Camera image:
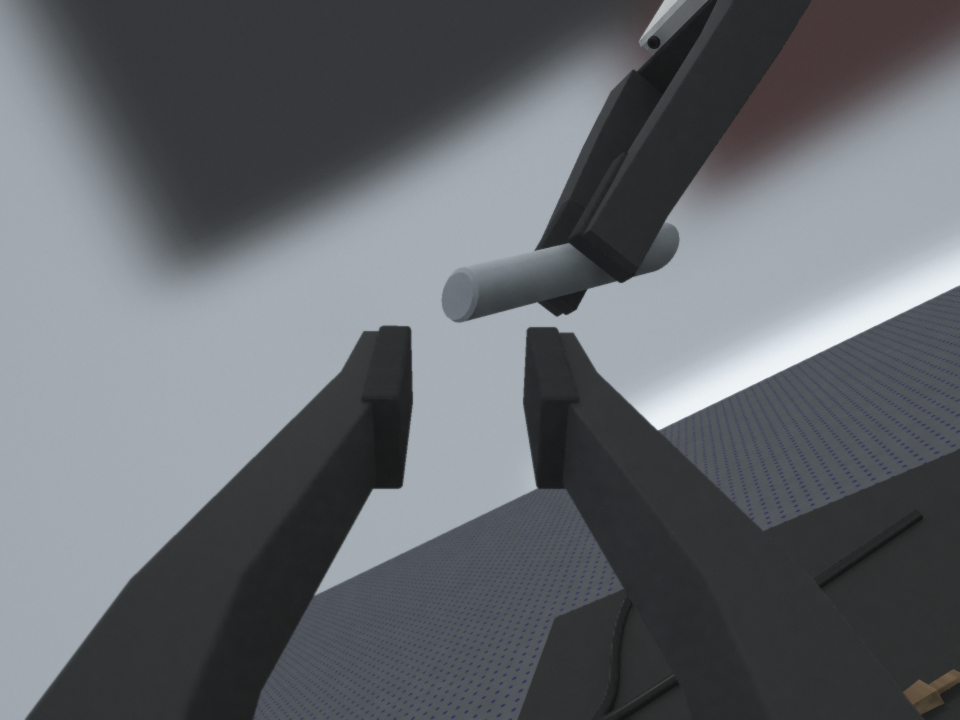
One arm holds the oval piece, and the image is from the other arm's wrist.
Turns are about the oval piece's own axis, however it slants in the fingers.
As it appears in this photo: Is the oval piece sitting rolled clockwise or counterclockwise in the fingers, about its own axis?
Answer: Counterclockwise
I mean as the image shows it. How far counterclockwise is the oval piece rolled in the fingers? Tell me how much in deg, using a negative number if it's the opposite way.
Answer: 3.2
